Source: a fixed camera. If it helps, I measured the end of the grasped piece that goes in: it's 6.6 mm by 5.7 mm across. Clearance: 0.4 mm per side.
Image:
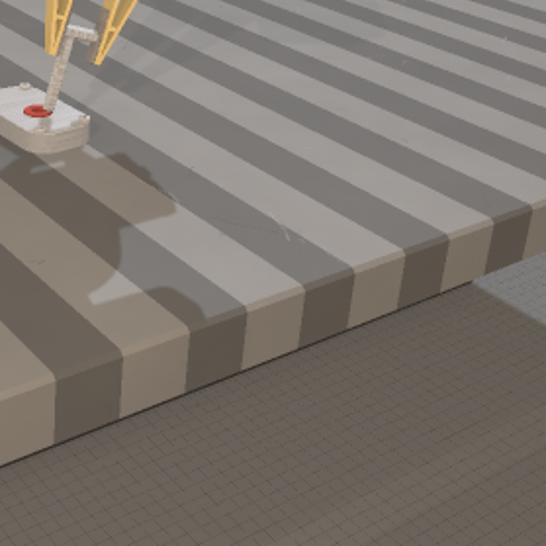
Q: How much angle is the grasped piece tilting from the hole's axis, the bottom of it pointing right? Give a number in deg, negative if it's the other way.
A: -14.2

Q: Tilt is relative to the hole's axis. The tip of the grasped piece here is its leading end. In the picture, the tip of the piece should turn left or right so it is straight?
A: right

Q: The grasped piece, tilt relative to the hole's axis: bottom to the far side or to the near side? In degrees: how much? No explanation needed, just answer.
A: 11.1° to the near side

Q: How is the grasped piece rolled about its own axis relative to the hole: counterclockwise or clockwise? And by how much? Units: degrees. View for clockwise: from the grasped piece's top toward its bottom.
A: Can't tell exactly from this view: probably between 34.0° clockwise and 35.0° counterclockwise. I'd look again from closer, or from another side.

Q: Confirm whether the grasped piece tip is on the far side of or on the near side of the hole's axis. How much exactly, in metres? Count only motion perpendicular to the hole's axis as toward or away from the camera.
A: Unclear from this view: probably between 0.010 m to the near side and 0.002 m to the far side. I'd look again from closer, or from another side.

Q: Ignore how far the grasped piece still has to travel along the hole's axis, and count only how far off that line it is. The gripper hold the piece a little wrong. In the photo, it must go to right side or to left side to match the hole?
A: Left side

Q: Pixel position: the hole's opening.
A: (38, 109)

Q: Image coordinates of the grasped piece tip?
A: (48, 109)

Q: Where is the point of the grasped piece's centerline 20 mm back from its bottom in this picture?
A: (58, 71)

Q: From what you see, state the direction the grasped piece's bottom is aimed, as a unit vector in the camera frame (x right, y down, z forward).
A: [-0.27, 0.94, 0.19]

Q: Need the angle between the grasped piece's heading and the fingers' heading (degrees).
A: 0.0

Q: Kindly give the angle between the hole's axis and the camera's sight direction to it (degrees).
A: 67.9

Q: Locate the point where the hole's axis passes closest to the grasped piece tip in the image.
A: (38, 104)

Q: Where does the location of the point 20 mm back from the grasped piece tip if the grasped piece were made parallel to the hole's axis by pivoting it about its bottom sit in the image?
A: (48, 71)

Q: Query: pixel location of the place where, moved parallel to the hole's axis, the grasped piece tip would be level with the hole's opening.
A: (47, 114)
